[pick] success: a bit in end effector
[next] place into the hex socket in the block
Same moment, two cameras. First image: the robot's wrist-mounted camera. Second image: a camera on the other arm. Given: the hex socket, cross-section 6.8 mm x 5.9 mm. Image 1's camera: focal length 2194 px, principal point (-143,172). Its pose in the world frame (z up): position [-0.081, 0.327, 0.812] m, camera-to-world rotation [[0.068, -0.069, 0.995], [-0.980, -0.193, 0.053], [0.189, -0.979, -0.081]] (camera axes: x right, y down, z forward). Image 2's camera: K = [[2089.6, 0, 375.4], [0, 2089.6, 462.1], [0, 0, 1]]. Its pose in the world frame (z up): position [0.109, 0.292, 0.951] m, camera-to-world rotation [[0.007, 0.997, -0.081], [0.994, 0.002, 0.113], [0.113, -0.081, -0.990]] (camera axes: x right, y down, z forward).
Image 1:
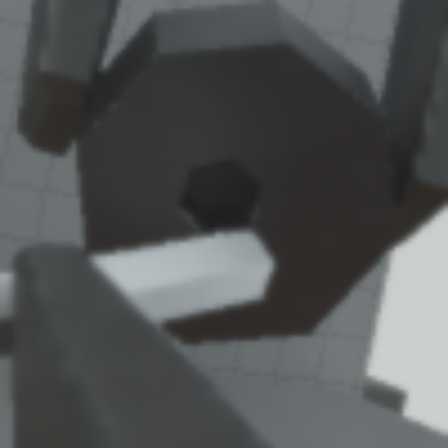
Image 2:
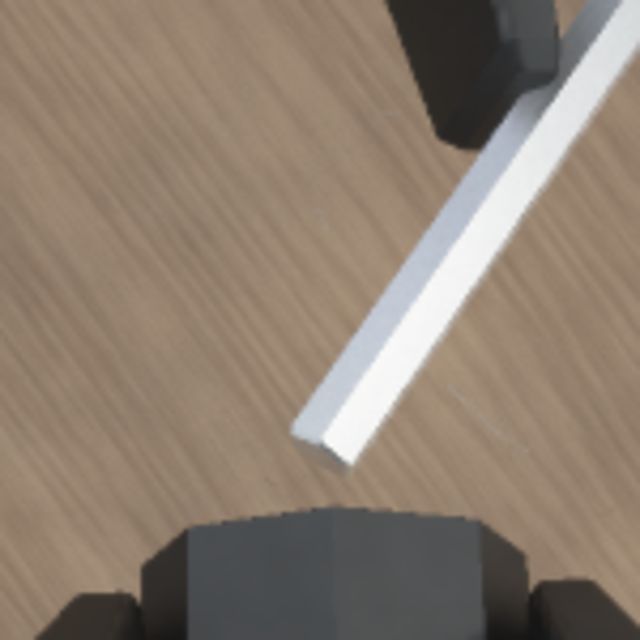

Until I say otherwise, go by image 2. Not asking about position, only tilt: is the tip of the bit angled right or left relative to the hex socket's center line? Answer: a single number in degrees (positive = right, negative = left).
-35
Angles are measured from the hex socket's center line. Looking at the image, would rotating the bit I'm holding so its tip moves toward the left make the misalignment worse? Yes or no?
Yes
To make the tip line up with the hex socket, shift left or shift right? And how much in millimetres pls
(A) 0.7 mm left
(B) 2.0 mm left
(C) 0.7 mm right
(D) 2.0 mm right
D
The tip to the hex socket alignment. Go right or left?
right
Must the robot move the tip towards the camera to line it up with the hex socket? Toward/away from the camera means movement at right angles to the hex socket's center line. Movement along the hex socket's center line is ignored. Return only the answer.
yes
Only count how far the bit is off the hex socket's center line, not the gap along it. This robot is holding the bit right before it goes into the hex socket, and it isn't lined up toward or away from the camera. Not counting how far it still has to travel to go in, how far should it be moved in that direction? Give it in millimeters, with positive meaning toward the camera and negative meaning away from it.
+2.3 mm
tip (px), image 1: (242,265)
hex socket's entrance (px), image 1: (220,199)
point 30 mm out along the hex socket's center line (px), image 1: (242,326)
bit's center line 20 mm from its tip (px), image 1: (105,294)
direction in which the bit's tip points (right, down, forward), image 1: [0.63, -0.07, 0.77]
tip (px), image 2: (318,455)
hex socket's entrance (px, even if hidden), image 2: (348,561)
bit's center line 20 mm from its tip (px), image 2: (461,247)
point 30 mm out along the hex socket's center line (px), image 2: (337,182)
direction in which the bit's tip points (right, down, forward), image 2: [-0.54, 0.80, -0.25]
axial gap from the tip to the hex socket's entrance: 8.8 mm
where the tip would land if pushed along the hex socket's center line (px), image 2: (321,570)
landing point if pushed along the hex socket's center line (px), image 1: (235,231)
